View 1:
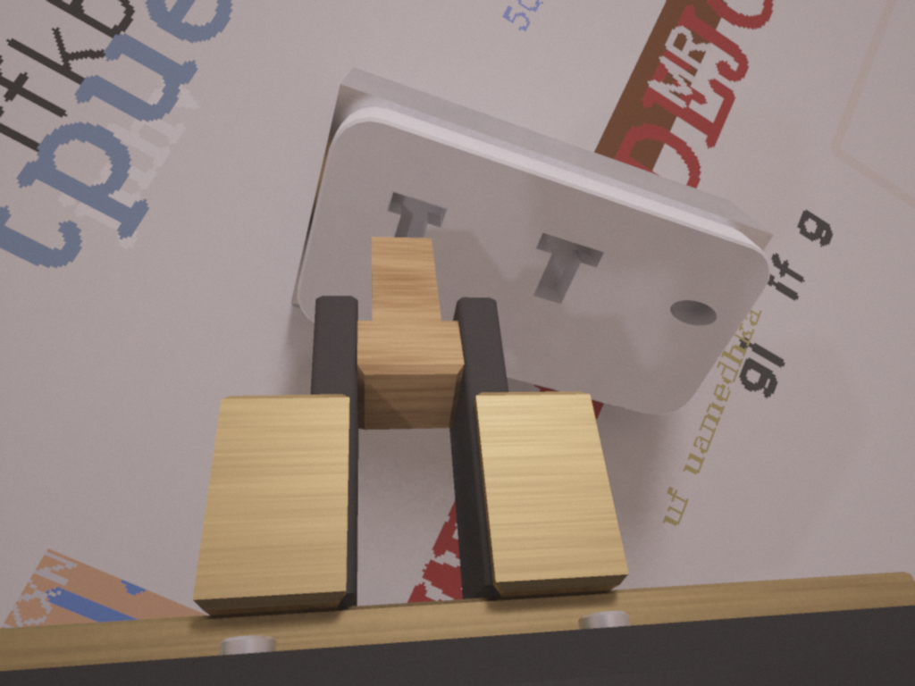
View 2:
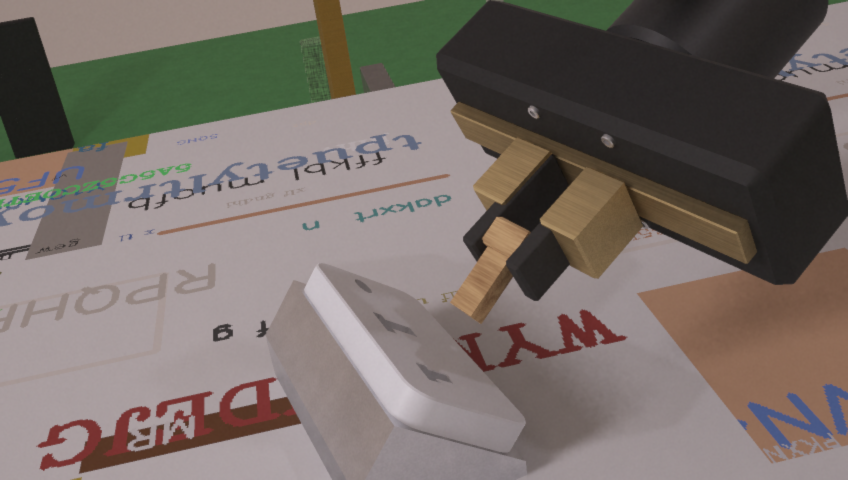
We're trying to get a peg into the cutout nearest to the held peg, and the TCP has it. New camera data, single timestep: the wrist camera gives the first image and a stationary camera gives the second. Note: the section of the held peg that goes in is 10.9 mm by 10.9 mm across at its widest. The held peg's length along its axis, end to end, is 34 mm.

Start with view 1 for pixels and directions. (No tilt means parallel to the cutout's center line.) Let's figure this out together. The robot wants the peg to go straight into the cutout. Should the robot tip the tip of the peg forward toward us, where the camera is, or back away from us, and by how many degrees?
Back away from us, 14 degrees.
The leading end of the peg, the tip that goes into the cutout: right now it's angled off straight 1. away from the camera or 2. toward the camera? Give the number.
2
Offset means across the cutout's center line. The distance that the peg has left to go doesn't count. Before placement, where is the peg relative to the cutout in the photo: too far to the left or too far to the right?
It's too far to the left.
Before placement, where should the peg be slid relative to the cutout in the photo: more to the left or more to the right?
It should be slid more to the right.
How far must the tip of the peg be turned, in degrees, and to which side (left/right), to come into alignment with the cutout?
6 degrees, right
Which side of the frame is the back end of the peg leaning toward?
Right
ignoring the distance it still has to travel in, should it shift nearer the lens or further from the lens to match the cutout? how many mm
further from the lens, 2.2 mm
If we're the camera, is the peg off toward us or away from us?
toward us
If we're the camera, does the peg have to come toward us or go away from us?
away from us
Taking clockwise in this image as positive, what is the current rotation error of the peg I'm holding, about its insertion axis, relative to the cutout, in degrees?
-14°
